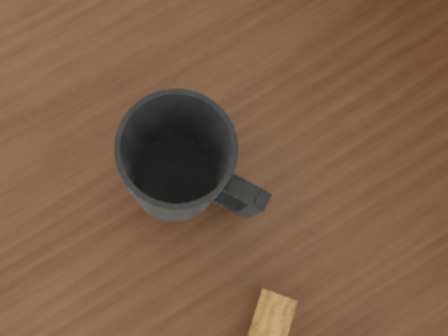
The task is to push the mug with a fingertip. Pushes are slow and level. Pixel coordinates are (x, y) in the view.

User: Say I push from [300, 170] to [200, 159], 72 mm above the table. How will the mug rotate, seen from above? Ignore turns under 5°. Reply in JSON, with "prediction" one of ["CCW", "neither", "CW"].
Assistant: {"prediction": "neither"}
